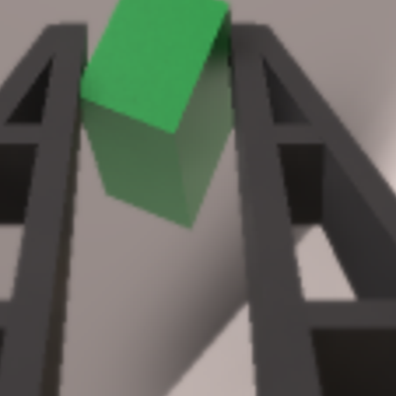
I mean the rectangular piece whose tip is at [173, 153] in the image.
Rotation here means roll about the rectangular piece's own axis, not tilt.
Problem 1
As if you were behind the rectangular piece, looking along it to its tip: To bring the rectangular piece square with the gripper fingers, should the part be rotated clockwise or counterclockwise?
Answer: Counterclockwise
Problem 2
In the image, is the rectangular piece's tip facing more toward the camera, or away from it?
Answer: Away
